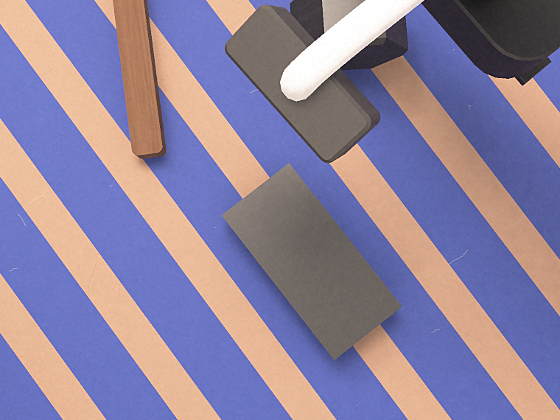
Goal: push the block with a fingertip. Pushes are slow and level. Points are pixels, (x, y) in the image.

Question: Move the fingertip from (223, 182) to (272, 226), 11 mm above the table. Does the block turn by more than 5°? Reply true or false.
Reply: false
